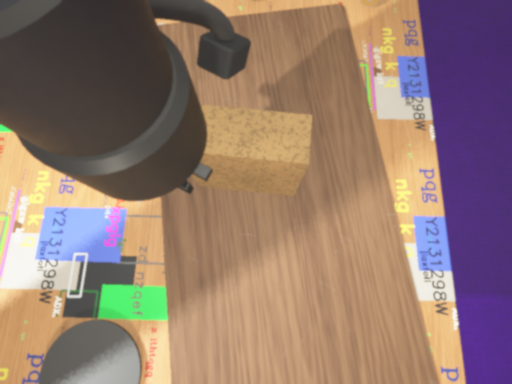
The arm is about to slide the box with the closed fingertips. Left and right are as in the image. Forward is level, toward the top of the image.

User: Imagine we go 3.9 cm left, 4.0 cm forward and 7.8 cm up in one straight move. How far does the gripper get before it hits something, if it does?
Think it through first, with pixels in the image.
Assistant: Path of the gripper's tip: (185, 187) to (117, 115)
Height above the table: 1.1 cm to 8.9 cm
Nothing is in the way.
Answer: All the way
